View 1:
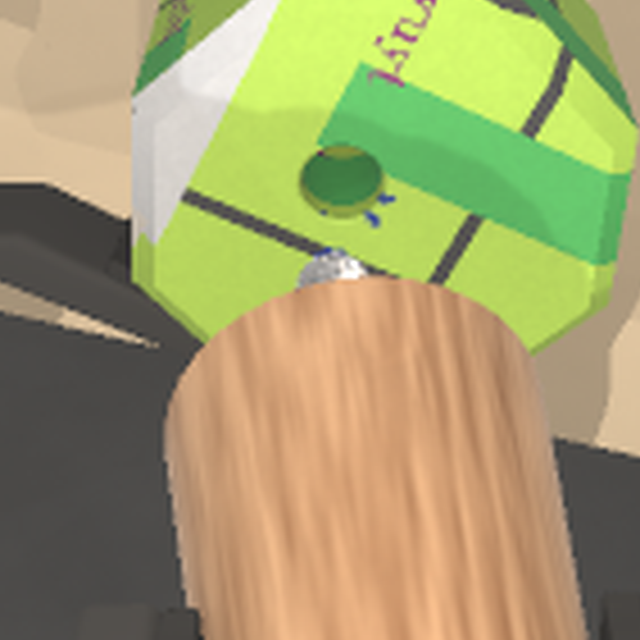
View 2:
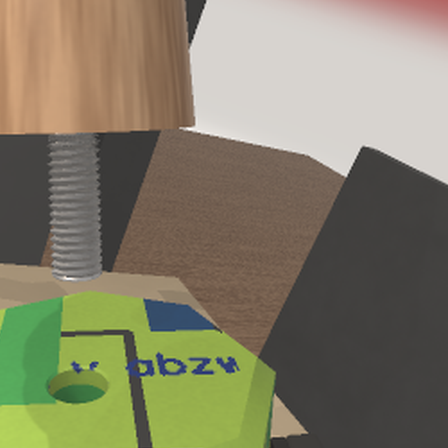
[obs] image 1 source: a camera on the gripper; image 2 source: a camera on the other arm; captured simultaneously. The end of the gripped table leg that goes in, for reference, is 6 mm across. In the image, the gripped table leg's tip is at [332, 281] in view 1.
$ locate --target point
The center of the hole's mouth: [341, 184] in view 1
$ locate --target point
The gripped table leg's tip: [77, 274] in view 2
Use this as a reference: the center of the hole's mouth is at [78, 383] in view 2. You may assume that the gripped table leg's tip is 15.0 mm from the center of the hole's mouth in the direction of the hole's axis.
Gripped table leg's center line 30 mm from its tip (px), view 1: [380, 576]
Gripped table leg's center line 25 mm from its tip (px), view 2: [70, 52]
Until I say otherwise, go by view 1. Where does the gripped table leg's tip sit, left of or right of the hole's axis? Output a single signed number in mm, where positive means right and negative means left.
-0.6
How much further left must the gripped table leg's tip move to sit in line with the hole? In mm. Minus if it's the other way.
-0.6
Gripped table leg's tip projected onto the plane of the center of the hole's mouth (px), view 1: [335, 186]
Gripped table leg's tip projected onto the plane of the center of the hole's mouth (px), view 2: [81, 385]
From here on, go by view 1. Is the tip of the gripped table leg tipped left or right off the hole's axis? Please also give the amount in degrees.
Left, 7 degrees
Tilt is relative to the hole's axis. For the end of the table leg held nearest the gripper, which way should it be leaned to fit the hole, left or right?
left
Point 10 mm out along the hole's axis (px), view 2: [75, 311]
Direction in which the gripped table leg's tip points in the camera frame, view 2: [0.02, 0.98, 0.18]
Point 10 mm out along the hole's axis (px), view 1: [340, 246]
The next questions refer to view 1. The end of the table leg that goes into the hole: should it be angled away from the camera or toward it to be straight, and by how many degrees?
Away from the camera, 4°
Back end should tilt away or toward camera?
toward
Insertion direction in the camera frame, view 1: [-0.02, -0.45, 0.89]
